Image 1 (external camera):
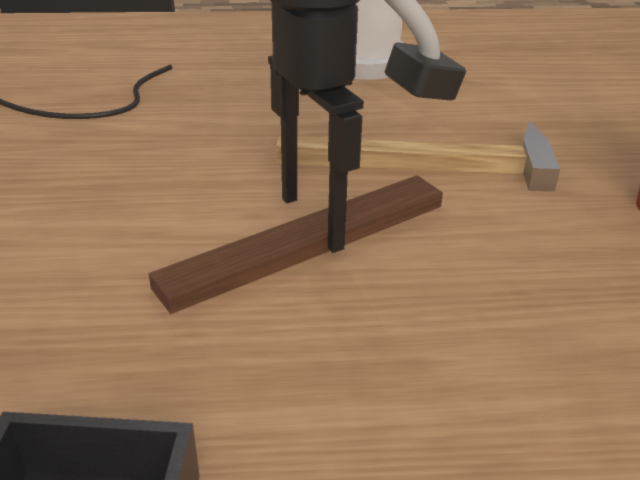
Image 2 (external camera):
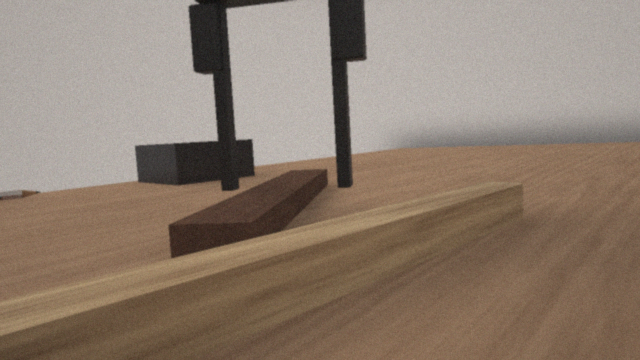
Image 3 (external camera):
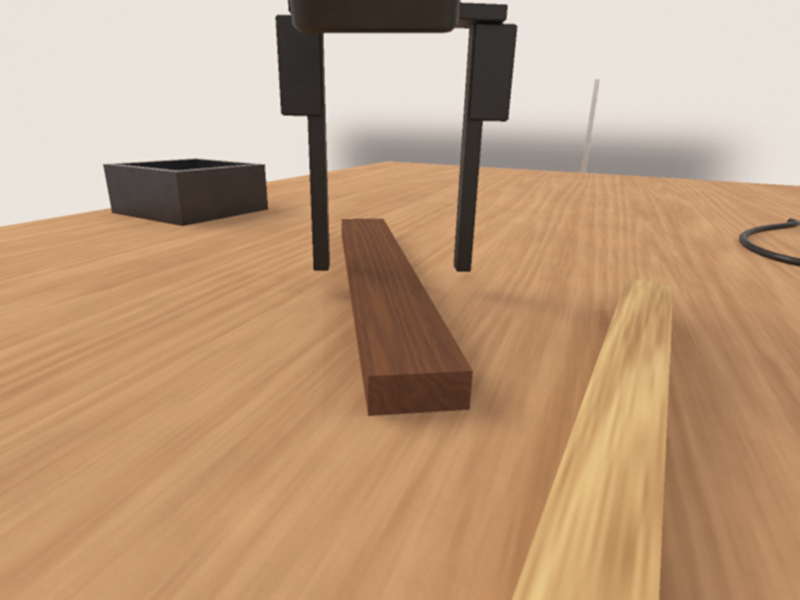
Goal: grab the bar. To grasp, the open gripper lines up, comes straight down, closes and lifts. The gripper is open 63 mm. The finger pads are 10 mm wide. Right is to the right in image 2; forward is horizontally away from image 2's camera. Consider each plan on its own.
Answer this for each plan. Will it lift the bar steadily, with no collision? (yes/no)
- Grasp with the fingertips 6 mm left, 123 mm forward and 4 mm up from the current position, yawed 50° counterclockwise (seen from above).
no
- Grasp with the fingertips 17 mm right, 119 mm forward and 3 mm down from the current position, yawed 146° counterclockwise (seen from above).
no
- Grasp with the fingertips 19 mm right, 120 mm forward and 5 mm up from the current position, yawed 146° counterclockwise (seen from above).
no
